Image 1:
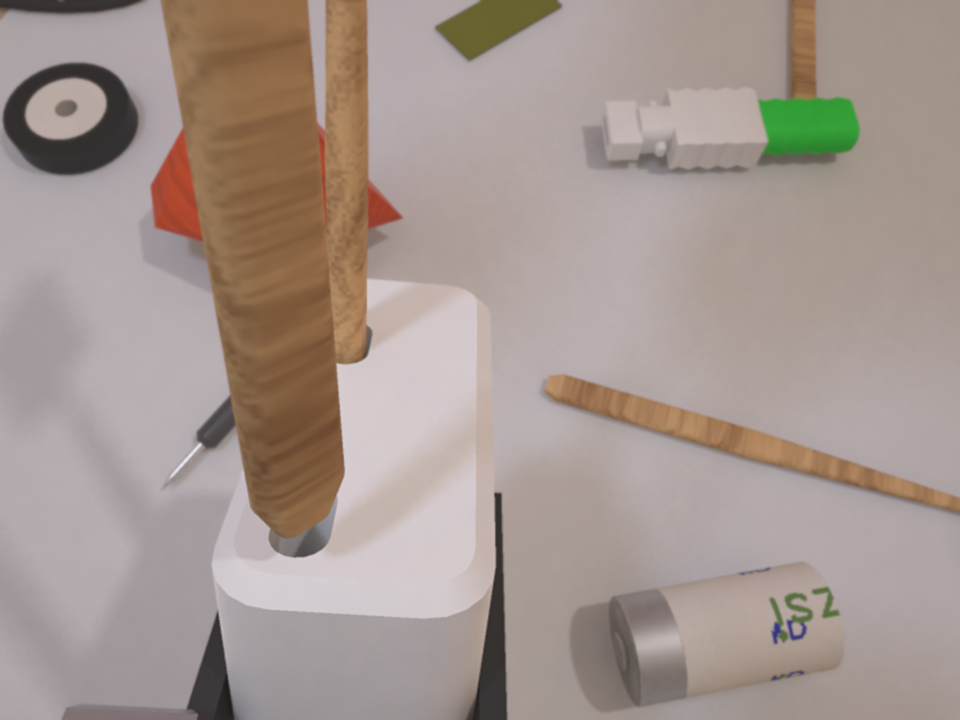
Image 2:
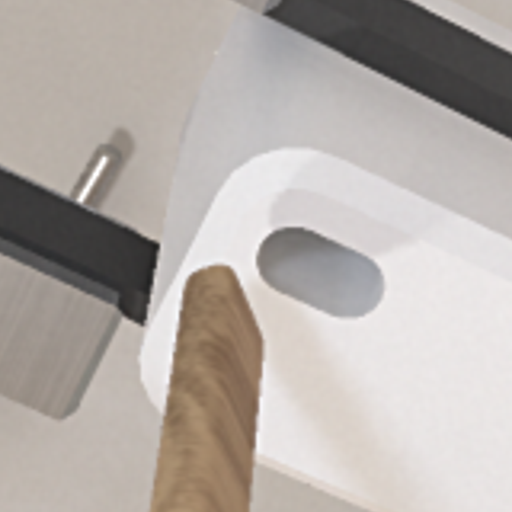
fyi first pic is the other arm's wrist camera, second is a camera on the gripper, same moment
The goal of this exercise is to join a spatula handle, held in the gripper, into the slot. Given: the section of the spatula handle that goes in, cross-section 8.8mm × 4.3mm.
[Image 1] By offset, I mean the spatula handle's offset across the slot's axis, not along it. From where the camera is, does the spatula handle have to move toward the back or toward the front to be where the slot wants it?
back

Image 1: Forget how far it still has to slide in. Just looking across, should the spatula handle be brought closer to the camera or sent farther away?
farther away

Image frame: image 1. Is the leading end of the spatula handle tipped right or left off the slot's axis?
Right

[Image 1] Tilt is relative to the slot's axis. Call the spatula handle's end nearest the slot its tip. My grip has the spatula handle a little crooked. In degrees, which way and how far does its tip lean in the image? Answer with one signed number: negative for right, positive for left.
-3°

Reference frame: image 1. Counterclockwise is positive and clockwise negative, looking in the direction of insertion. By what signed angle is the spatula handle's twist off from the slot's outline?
-44°

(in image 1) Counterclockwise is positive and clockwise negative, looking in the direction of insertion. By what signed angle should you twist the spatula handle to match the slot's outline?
+44°
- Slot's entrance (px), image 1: (304, 517)
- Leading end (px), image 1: (302, 519)
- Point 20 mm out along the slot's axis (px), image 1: (296, 352)
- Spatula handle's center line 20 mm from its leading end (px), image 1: (278, 328)
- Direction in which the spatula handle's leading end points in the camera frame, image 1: [-0.04, 0.82, 0.57]
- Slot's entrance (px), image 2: (320, 273)
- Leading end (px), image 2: (227, 295)
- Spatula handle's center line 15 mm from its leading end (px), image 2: (215, 391)
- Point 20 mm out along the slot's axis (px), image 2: (309, 410)
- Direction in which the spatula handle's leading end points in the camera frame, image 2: [-0.01, -0.60, 0.80]
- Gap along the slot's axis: 6.9 mm
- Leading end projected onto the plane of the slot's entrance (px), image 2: (233, 250)
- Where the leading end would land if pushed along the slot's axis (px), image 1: (305, 572)

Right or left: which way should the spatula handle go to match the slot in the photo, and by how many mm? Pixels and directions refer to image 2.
Right, 6.9 mm
